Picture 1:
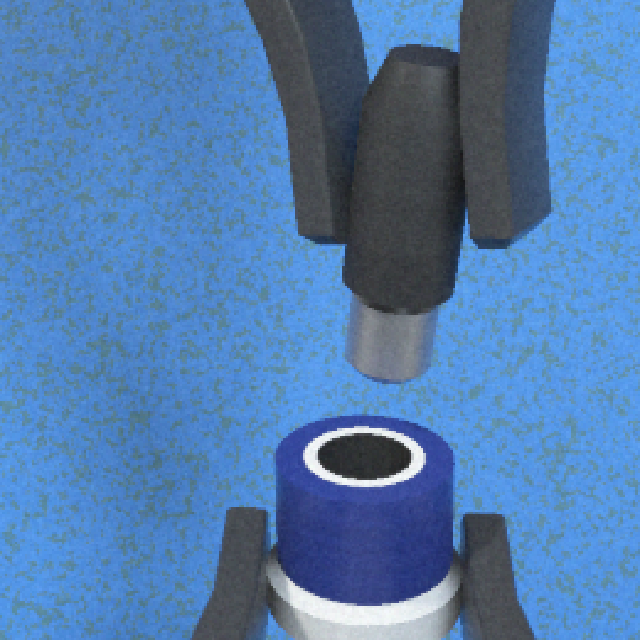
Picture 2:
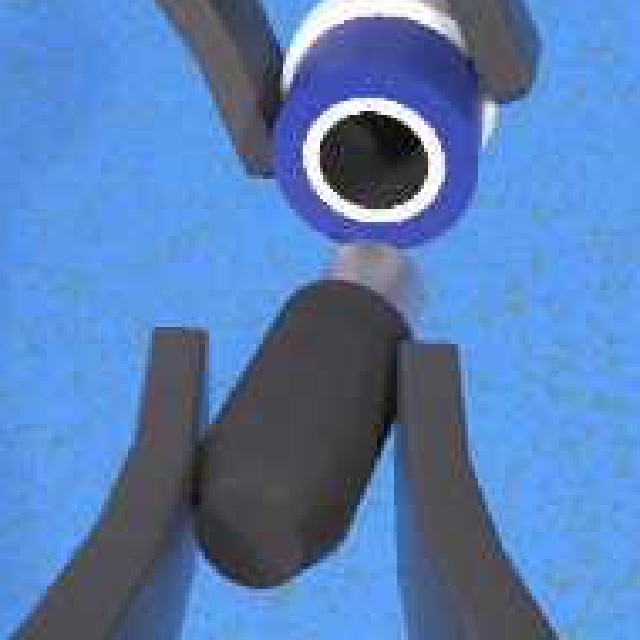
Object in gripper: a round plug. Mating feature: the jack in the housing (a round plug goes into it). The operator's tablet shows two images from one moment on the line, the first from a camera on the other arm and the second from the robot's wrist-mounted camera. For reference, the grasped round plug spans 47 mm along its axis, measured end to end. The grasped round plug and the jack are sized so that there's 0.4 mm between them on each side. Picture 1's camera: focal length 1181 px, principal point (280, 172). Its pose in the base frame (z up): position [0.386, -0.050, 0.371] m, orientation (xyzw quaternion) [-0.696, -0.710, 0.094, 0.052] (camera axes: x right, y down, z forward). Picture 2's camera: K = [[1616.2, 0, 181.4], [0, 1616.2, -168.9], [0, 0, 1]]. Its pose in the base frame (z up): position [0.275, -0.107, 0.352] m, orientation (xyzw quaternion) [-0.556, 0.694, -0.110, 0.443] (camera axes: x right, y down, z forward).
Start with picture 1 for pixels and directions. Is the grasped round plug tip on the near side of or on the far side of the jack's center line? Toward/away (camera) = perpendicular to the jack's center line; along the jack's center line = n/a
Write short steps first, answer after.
Picture 1: tip at (385, 367), jack at (364, 455)
Picture 2: tip at (378, 282), jack at (373, 161)
Let g be the gap along the axis, d the offset away from picture 1's camera, and s the offset to the right in picture 1
s ≈ 3.0 mm
In picture 1 it looks 12.4 mm out along the axis: 0.88 g + 0.47 d = 12.4
In picture 2 it looks 3.6 mm across the axis (right is positive): 0.56 d - 0.83 s = 3.6
Solving: g = 8.3 mm, d = 10.9 mm
Answer: Far side

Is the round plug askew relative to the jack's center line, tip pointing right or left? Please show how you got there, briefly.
Tip at (385, 367)
30 mm back along its center line: (412, 176)
If it were straight, that would be at (387, 167)
The difference has a component of 24.8 px right
At about 7.35 px/mm, that's 24.8 / 7.35 = 3.4 mm
Its back end leans asin(3.4 / 30) = 7° that way, so its tip points left
Answer: Left

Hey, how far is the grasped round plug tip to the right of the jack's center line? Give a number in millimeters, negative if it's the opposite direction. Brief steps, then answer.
Tip at (385, 367), jack at (364, 455)
Gap along the axis ≈ 8.3 mm
Pushed straight in, it lands at (385, 420)
Its miss has a component of 21.3 px right
Scale that way ≈ 7.05 px/mm
Offset = 21.3 / 7.05 = 3.0 mm
Answer: 3.0
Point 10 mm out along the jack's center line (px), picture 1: (364, 389)
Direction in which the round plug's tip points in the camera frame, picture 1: [-0.09, 0.93, 0.37]
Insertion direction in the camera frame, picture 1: [0.02, 0.97, 0.26]
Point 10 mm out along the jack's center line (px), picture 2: (363, 204)
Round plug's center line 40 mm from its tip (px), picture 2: (270, 492)
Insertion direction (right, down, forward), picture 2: [0.22, -0.31, 0.93]
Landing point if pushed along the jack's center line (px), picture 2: (385, 243)
